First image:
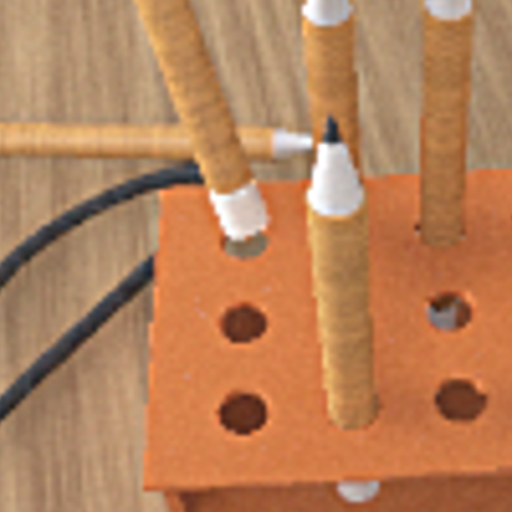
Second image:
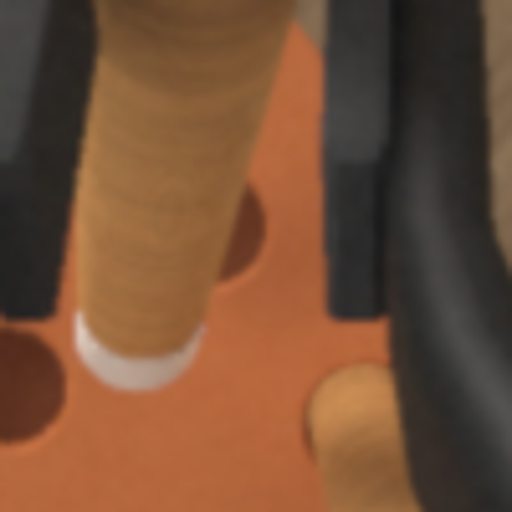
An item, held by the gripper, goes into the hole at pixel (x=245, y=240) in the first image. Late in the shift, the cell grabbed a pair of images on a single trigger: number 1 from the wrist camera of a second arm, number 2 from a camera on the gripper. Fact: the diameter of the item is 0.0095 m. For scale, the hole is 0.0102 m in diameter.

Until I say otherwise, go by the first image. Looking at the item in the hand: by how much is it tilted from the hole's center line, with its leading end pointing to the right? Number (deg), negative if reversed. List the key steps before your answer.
Leading end at (248,227)
30 mm back along its center line: (201,105)
If it were straight, that would be at (231,127)
The difference has a component of 25.7 px to the left
At about 5.24 px/mm, that's 25.7 / 5.24 = 4.9 mm
Its tail end leans asin(4.9 / 30) = 9° that way, so its leading end points to the right
=> 9

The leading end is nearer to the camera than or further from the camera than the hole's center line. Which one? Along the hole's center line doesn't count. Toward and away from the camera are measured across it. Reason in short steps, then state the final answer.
Leading end at (248,227), hole at (245,240)
Gap along the axis ≈ 15.0 mm
Pushed straight in, it lands at (255,270)
Its miss has a component of 31.2 px nearer to the camera
Scale that way ≈ 3.6 px/mm
Offset = 31.2 / 3.6 = 8.7 mm
=> nearer

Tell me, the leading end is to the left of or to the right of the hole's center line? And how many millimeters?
1.0 mm right

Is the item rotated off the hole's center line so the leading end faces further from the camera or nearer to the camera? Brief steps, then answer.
If it were straight, the item would be seen about 39° from end-on
It's seen about 57° from end-on
Its tail end leans 57 - 39 = 18° further from the camera, so its leading end points nearer to the camera
=> nearer
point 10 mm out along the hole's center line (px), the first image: (240,211)
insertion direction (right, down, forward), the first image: [0.03, 0.64, 0.77]
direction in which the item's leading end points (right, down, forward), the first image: [0.25, 0.79, 0.56]
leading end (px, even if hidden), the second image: (137,332)
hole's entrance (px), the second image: (207,228)
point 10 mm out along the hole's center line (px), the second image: (205,236)
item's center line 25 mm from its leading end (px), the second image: (149,250)
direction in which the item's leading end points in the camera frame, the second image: [-0.16, 0.30, 0.94]
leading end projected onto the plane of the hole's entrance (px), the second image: (146,310)

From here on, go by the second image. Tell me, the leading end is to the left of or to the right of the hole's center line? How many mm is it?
5.1 mm left

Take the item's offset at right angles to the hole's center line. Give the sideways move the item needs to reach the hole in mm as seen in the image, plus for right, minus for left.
+5.1 mm

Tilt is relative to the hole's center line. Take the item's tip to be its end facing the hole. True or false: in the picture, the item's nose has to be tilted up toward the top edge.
True
